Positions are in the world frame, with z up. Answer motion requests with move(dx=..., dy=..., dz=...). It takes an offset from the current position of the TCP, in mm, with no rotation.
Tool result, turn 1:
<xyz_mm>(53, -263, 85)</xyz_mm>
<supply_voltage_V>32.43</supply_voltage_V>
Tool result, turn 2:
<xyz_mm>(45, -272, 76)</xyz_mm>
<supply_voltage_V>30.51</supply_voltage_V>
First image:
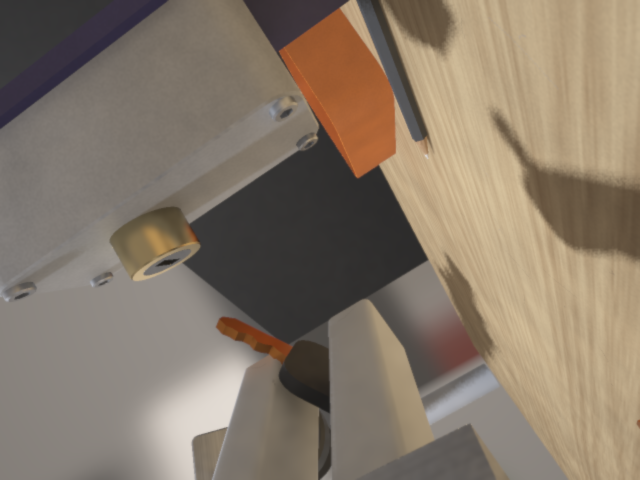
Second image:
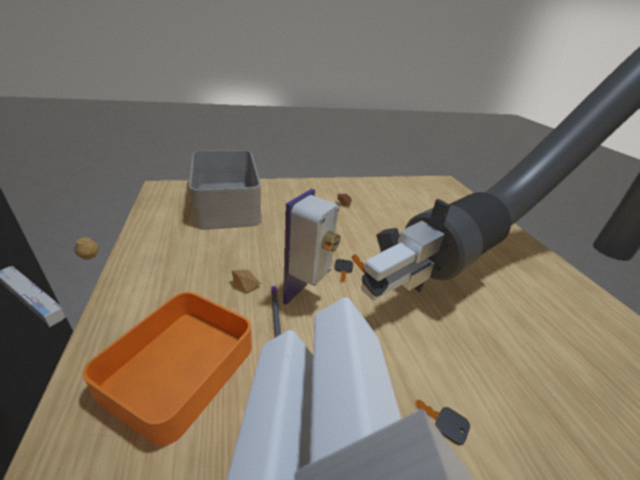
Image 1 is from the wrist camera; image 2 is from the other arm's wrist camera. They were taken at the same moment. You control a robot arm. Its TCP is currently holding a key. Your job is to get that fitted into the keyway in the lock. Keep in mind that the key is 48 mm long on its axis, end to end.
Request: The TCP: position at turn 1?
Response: (53, -263, 85)
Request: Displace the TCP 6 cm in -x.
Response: move(dx=-60, dy=0, dz=0)
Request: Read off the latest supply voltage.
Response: 30.51 V
